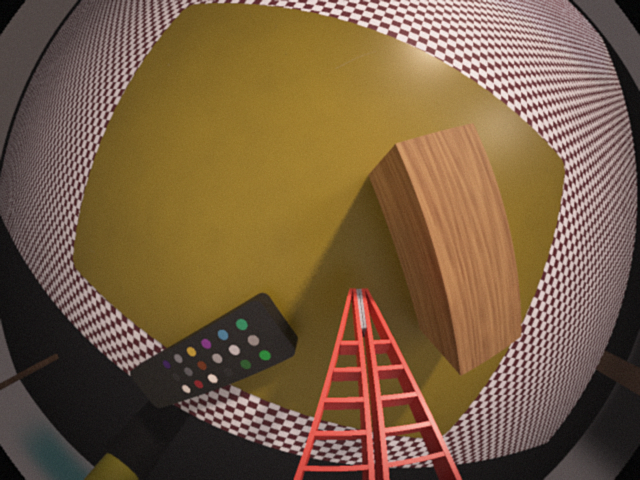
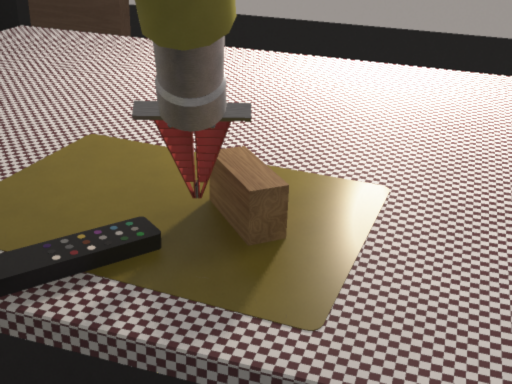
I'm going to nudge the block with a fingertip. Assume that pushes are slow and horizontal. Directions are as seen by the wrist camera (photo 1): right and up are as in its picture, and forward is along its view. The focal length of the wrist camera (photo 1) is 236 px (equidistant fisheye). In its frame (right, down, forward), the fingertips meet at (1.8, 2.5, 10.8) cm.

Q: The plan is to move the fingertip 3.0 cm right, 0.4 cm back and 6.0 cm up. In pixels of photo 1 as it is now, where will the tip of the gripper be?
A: (418, 167)

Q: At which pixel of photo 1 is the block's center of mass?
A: (448, 250)

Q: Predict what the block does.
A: It slides, and turns clockwise by about 20° (seen from above).

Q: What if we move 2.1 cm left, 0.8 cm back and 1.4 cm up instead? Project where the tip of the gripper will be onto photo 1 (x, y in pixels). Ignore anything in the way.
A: (312, 265)
